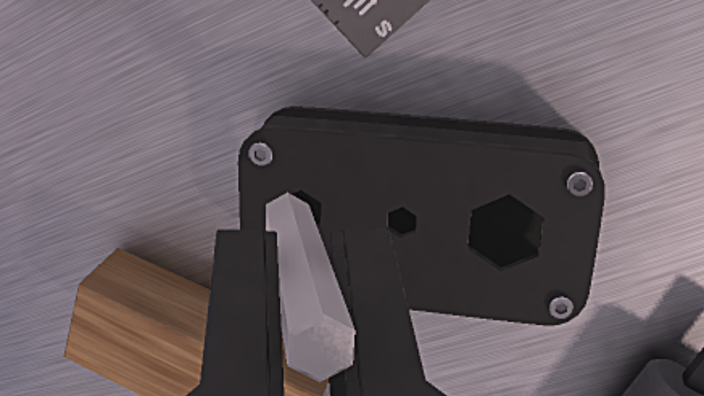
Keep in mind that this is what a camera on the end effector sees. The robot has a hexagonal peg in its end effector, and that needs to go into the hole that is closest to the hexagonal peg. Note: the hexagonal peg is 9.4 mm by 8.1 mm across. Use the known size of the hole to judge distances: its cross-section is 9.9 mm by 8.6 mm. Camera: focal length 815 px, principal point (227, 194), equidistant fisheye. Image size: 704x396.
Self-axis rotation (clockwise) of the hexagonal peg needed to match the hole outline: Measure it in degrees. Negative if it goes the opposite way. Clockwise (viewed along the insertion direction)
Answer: -1
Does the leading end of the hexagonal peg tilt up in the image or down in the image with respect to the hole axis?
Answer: Down
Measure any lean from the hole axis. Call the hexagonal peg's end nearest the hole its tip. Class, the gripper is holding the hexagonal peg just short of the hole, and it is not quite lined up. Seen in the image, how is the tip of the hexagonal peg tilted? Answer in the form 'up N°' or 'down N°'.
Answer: down 8°
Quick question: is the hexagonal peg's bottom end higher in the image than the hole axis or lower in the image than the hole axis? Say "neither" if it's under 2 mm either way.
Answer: Higher
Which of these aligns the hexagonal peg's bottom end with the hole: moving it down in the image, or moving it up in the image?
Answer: Down
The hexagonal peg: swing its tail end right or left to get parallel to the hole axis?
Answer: Left
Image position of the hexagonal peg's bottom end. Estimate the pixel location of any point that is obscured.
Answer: (286, 215)
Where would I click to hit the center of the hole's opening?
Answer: (300, 211)
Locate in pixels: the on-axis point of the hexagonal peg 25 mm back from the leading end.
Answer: (297, 257)
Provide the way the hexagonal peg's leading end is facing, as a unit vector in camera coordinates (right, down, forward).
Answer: [0.00, -0.25, 0.97]
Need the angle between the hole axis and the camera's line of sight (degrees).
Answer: 27
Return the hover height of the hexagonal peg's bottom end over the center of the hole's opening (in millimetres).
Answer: 12.2
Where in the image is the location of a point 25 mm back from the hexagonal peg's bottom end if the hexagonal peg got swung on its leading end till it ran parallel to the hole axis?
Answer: (245, 273)
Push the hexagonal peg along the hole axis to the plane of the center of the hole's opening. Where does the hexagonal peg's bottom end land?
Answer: (303, 192)
